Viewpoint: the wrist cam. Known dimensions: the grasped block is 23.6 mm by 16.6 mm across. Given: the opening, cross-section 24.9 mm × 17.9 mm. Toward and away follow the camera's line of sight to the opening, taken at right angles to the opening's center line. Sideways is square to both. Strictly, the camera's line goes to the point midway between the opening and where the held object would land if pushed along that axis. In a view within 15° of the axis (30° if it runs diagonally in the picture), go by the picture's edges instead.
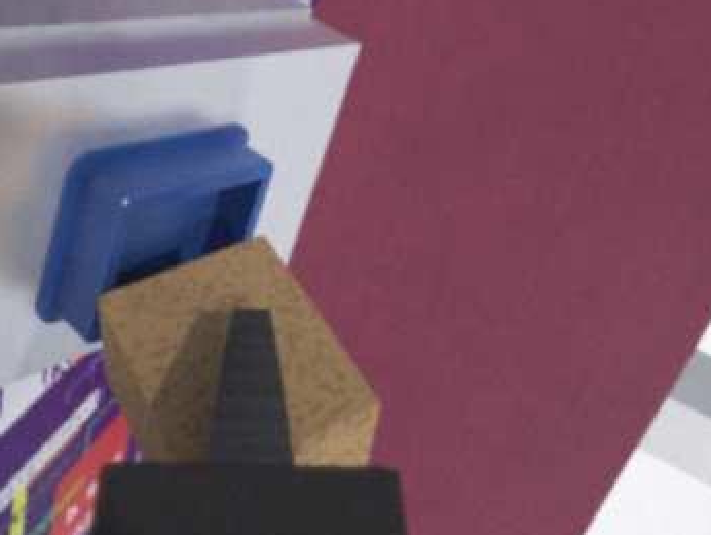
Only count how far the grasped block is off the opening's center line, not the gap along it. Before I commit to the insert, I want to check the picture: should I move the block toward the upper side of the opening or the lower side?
Move it toward the upper side in the picture.

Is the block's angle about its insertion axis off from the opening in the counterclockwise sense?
Yes.

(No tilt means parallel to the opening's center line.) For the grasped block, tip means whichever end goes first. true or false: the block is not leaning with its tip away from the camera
false

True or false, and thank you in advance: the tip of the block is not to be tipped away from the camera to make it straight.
True

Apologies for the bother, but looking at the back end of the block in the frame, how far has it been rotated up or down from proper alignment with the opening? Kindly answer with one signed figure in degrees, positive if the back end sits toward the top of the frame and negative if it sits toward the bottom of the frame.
-16°
